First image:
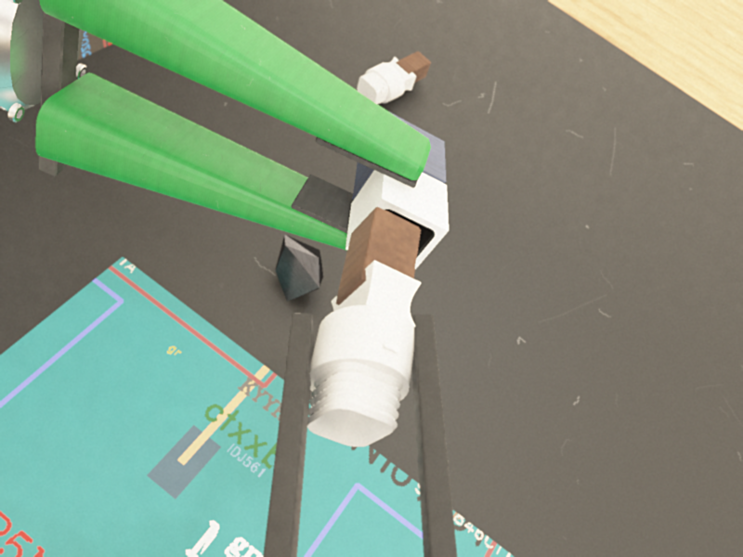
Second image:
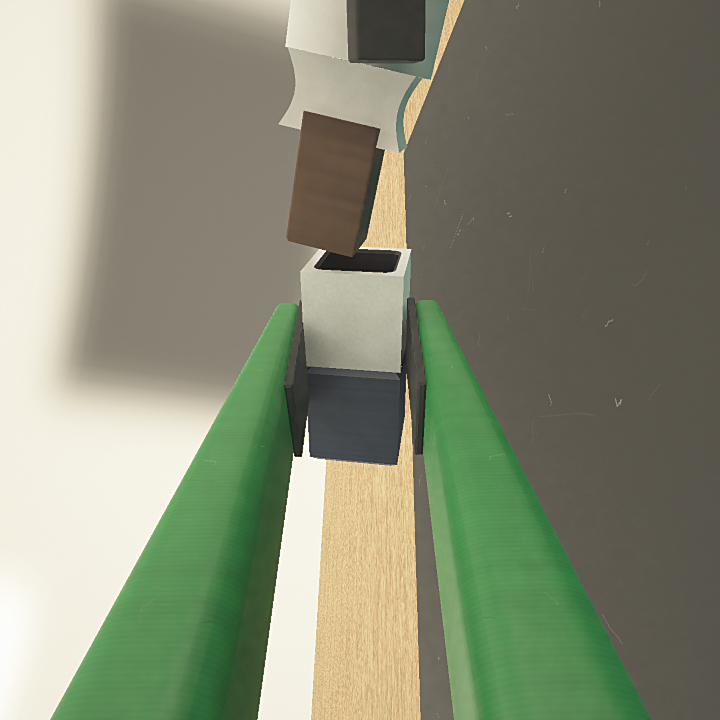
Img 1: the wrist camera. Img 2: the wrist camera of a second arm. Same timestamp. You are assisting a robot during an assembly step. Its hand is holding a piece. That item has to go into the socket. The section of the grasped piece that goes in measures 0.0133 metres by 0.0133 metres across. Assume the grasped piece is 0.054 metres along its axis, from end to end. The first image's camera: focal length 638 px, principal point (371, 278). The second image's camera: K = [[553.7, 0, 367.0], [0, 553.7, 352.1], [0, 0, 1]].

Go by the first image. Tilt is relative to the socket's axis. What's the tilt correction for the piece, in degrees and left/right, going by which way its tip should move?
5.1° left
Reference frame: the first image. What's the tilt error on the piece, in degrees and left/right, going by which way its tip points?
5.1° right
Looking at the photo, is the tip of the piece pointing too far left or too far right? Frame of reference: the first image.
It's pointing too far right.
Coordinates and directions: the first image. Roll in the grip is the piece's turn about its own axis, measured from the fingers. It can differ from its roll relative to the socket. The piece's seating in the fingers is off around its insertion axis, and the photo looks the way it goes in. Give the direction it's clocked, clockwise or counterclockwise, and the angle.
clockwise, 29.1°
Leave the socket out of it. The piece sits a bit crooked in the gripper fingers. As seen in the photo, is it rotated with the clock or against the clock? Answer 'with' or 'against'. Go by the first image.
with
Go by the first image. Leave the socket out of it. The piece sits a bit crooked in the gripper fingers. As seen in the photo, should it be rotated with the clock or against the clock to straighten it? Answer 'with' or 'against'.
against
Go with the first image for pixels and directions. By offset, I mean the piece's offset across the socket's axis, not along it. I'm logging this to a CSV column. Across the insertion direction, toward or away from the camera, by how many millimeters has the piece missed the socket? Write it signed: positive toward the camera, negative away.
7.5
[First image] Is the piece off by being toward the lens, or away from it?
Toward the lens, 7.5 mm.
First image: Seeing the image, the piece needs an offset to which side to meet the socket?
The right
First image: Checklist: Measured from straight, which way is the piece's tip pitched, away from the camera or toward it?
The tip is pitched 10.2° toward the camera.
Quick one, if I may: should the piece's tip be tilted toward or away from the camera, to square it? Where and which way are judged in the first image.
Away
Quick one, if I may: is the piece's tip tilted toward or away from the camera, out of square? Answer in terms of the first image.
Toward
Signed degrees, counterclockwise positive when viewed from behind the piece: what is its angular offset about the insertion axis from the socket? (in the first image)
-2.0
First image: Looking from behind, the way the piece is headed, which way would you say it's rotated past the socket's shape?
Clockwise.
